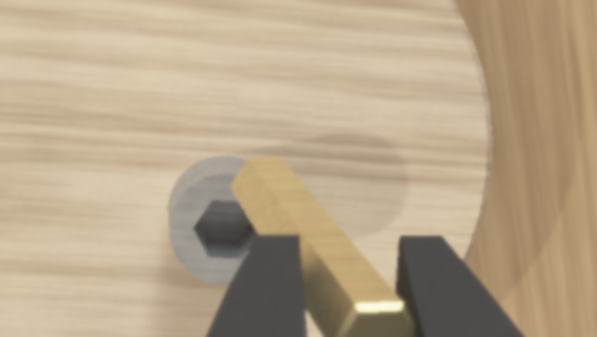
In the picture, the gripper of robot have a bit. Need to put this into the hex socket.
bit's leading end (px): [262, 185]
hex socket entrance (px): [227, 229]
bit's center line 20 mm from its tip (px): [305, 244]
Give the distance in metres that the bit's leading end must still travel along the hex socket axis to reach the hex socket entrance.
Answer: Unclear when looking along the axis: roughly 0.0030 to 0.0190 m. A side view would help.
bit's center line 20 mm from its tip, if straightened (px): [282, 240]
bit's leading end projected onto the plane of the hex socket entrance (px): [255, 165]
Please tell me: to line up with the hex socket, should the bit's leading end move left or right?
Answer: left
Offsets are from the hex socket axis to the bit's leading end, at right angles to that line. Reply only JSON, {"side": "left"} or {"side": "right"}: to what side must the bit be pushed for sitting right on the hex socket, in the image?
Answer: {"side": "left"}
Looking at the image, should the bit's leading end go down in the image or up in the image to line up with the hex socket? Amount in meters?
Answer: 0.0064 m down
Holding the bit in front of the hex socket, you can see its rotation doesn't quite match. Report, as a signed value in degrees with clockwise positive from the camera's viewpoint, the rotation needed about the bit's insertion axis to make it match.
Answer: +4 degrees
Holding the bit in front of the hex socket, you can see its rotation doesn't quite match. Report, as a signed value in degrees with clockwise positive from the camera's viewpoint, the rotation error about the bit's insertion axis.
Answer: -4 degrees
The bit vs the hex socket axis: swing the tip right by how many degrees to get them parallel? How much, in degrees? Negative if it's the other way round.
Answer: 5
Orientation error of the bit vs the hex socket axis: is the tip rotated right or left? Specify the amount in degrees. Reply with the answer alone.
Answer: 5° left
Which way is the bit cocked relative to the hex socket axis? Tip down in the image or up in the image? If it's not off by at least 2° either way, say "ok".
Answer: ok
